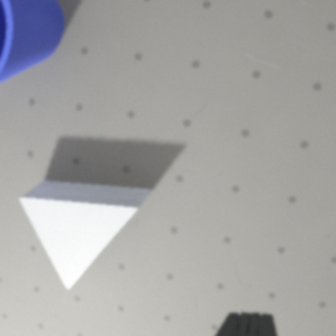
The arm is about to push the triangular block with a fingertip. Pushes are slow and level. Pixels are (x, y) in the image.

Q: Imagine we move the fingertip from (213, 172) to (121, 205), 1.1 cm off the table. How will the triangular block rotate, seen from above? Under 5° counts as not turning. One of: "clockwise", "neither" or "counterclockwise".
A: neither
